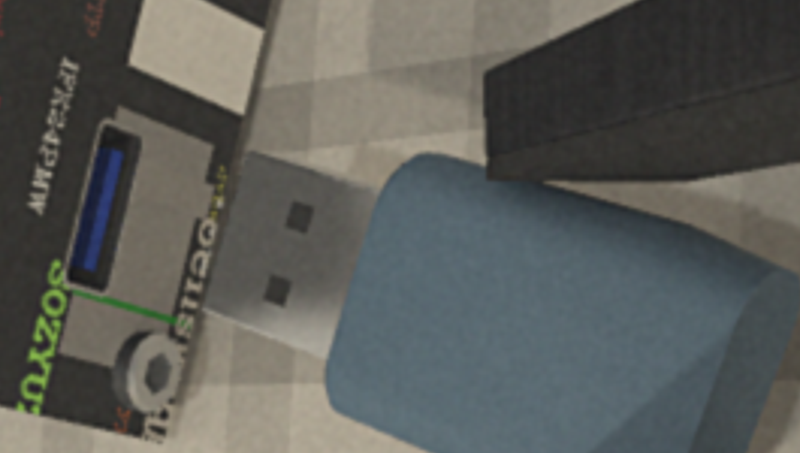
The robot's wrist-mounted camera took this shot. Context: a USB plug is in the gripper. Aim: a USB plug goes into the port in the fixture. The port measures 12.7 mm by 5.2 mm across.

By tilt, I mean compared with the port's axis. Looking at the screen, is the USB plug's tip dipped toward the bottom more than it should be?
No
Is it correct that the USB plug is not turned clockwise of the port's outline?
Yes
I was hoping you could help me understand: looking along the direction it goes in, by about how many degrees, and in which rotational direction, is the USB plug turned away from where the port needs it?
9.8° counterclockwise
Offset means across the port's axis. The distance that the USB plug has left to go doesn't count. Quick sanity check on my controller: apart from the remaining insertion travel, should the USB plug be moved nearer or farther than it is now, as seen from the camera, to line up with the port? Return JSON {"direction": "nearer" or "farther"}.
{"direction": "farther"}
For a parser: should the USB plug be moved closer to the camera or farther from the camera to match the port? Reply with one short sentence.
It should be moved farther from the camera.
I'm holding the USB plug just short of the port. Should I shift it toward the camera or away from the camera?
I should shift it away from the camera.
